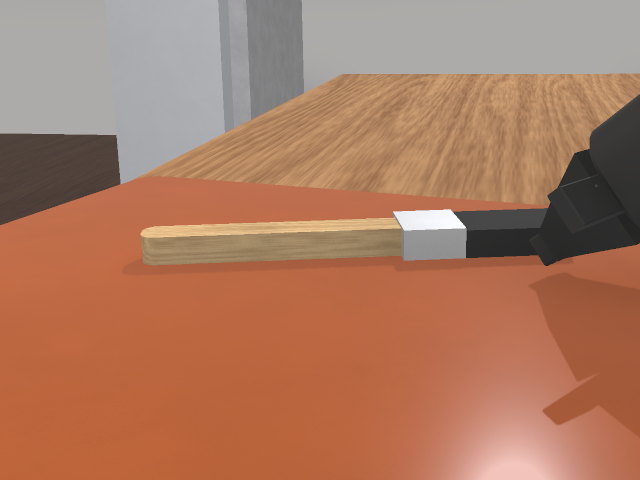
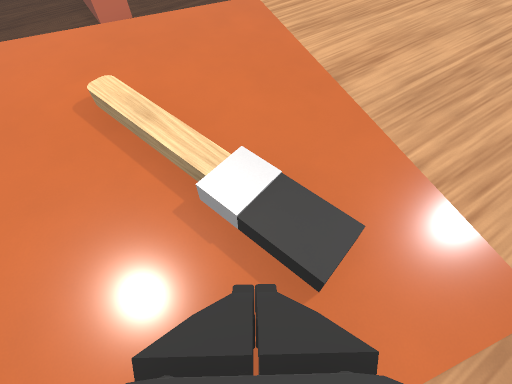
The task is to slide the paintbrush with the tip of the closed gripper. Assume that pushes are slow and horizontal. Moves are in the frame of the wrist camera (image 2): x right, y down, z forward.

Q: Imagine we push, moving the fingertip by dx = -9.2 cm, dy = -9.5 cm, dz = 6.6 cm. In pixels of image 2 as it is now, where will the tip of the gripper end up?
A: (103, 101)

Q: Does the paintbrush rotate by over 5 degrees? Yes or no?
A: No
